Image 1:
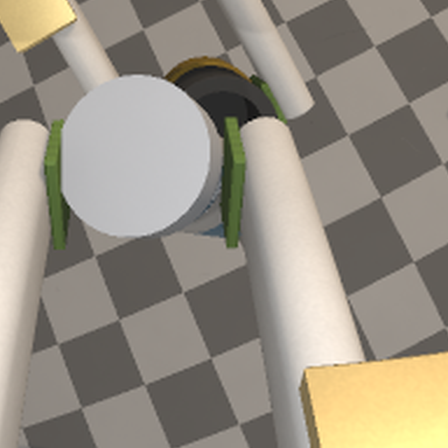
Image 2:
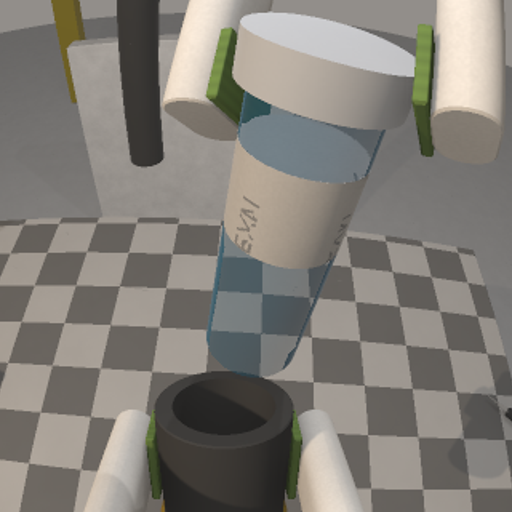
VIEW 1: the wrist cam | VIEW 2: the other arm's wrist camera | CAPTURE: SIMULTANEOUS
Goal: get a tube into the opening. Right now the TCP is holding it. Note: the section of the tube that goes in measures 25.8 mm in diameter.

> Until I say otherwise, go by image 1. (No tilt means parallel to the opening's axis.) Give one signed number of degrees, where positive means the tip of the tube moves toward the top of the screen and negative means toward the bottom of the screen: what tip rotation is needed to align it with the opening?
21

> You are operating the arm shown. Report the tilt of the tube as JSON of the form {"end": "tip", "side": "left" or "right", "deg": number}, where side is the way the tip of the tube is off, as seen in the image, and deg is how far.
{"end": "tip", "side": "right", "deg": 20}

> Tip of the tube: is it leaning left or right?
Right.

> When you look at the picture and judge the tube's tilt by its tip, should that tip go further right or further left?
The tip should go further left.

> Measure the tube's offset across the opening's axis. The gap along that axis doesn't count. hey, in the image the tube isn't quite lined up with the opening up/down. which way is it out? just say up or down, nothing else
down

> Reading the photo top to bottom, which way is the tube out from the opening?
Toward the bottom

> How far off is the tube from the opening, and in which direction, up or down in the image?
17.2 mm down

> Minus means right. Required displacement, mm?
0.9 mm

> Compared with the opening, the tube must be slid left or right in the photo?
Left

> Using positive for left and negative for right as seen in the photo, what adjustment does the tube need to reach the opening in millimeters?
+0.9 mm
